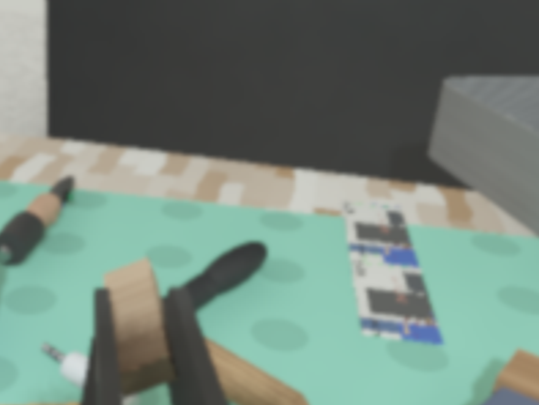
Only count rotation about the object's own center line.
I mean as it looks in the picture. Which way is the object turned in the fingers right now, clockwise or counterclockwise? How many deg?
counterclockwise, 24 deg
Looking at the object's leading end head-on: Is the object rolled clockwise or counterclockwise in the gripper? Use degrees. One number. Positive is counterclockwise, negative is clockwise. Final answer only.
-24
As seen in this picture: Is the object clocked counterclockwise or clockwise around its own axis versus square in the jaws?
counterclockwise
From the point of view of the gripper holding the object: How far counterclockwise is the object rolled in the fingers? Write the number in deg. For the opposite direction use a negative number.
24
